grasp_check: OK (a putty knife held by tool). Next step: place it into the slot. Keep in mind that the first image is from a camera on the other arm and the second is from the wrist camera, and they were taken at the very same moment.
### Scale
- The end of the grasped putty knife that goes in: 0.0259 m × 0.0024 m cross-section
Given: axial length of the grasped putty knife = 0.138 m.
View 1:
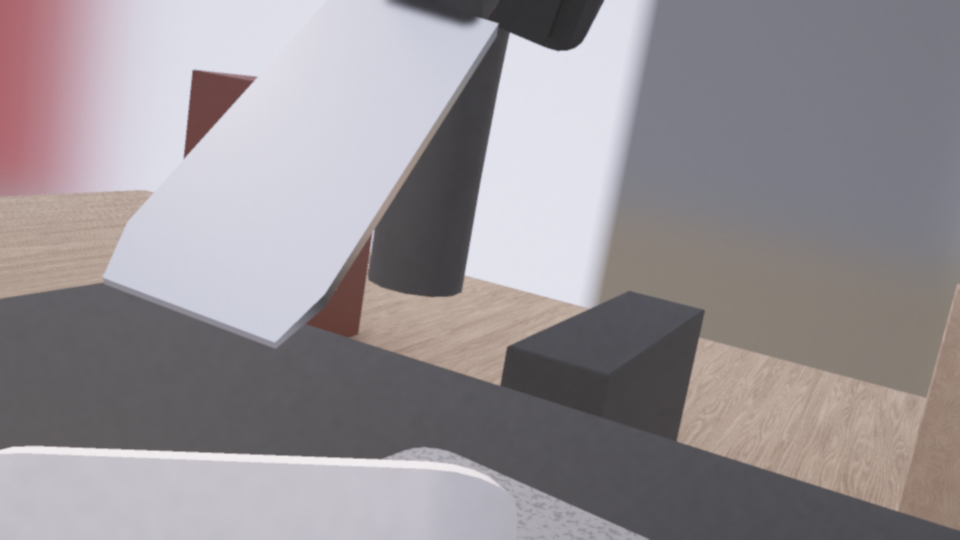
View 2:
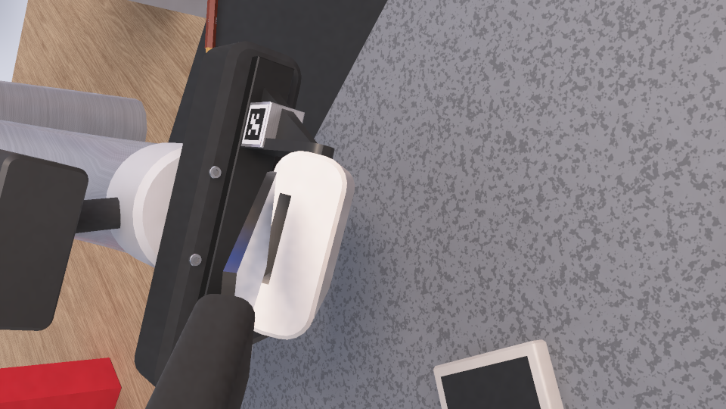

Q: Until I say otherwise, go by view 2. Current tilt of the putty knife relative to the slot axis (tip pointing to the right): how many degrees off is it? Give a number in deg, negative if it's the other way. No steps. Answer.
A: -1
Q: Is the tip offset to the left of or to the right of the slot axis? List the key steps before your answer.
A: Tip at (270, 210), slot at (274, 238)
Gap along the axis ≈ 18.6 mm
Pushed straight in, it lands at (280, 208)
Its miss has a component of 6.0 px to the right
Scale that way ≈ 3.38 px/mm
Offset = 6.0 / 3.38 = 1.8 mm
Answer: right
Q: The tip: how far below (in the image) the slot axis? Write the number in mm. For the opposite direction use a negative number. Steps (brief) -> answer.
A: Tip at (270, 210), slot at (274, 238)
Gap along the axis ≈ 18.6 mm
Pushed straight in, it lands at (280, 208)
Its miss has a component of 29.9 px toward the top of the picture
Scale that way ≈ 3.39 px/mm
Offset = 29.9 / 3.39 = 8.8 mm
Answer: -8.8
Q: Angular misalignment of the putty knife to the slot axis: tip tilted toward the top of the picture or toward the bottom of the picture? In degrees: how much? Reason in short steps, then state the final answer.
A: Tip at (270, 210)
50 mm back along its center line: (240, 292)
If it were straight, that would be at (231, 215)
The difference has a component of 78.1 px toward the bottom of the picture
At about 5.02 px/mm, that's 78.1 / 5.02 = 15.6 mm
Its back end leans asin(15.6 / 50) = 18° that way, so its tip points toward the top of the picture
Answer: 18 deg up
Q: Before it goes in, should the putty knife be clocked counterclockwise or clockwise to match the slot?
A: clockwise
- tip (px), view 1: (188, 312)
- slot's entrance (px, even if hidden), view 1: (232, 471)
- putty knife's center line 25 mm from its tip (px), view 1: (293, 174)
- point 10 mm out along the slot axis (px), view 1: (252, 384)
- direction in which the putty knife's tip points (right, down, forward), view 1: [-0.34, 0.68, -0.65]
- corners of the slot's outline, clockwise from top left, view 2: (279, 192), (291, 195), (268, 284), (257, 281)
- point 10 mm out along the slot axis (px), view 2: (269, 240)
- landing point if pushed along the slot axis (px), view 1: (143, 466)
